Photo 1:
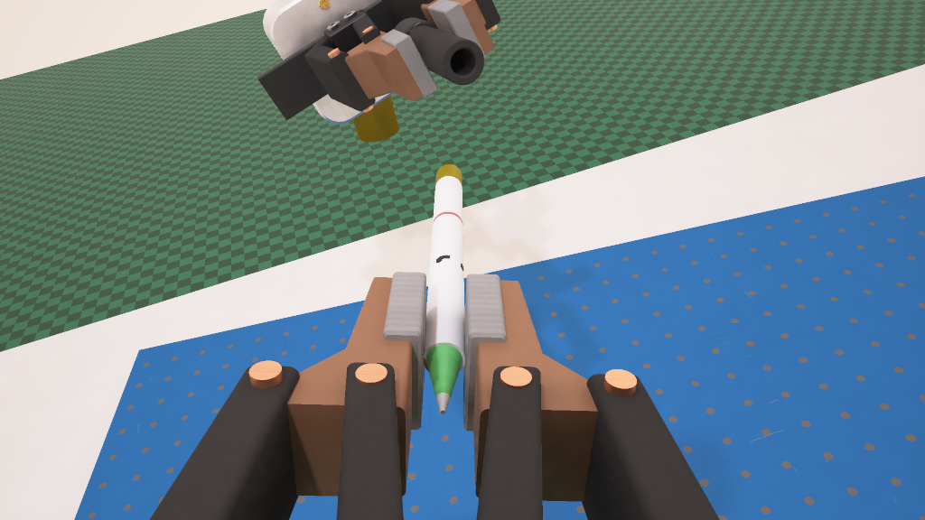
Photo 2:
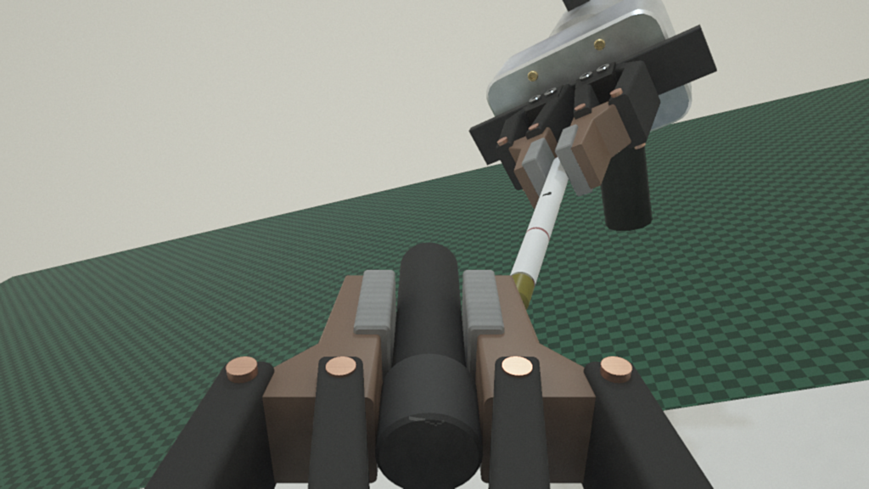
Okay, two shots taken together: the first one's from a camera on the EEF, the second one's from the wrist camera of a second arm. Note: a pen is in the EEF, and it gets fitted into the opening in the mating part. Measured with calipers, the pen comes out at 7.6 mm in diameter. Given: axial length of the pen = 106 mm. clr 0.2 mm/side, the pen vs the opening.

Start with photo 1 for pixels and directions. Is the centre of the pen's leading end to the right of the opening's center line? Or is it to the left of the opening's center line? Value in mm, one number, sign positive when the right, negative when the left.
-10.4

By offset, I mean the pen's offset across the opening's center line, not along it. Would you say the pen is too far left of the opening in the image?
Yes

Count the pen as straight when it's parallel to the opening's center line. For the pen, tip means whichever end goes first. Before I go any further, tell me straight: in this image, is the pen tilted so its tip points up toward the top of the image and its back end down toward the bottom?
Yes

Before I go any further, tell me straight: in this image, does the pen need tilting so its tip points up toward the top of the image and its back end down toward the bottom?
No

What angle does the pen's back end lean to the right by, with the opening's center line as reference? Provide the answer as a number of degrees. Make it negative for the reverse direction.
-18

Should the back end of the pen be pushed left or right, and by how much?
Right, 18°

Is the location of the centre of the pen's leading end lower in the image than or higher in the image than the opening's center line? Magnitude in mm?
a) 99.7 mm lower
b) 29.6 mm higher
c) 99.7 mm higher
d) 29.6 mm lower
d

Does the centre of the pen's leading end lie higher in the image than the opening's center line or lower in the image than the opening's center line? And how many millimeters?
29.6 mm lower
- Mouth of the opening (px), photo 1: [463, 62]
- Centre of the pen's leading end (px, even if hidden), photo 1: [449, 175]
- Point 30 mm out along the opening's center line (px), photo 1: [500, 78]
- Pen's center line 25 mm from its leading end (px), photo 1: [448, 209]
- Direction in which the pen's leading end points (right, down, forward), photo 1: [0.00, -0.47, 0.88]
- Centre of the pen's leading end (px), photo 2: [514, 304]
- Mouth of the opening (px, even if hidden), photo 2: [429, 267]
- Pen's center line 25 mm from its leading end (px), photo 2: [530, 256]
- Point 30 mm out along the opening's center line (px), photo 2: [429, 215]
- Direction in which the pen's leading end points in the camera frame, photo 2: [-0.31, 0.51, -0.80]
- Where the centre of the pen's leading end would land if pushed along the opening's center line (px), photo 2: [522, 340]
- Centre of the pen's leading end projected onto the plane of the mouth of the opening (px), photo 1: [432, 160]
